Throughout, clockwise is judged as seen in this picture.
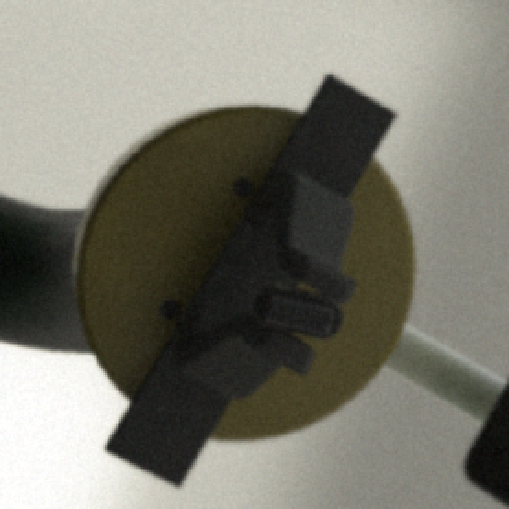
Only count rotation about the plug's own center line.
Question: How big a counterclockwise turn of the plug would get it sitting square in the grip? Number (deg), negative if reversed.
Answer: -15

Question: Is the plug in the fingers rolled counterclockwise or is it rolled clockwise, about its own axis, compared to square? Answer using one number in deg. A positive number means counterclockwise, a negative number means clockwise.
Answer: 15
